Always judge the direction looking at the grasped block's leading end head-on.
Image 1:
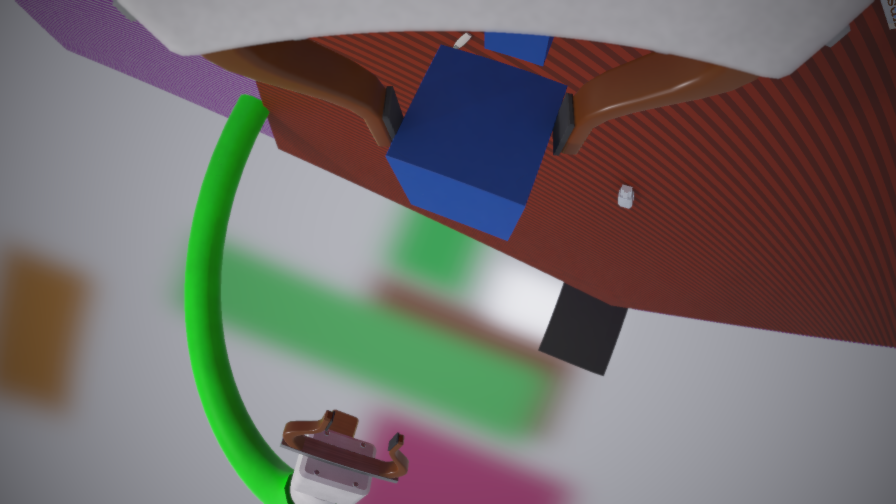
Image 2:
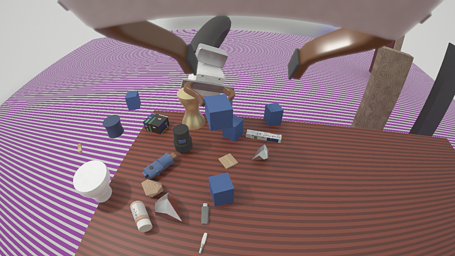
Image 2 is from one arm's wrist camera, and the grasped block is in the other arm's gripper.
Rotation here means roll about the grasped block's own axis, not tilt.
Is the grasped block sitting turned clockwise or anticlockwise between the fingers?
anticlockwise
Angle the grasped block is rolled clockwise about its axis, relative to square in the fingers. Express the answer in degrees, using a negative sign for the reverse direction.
-19
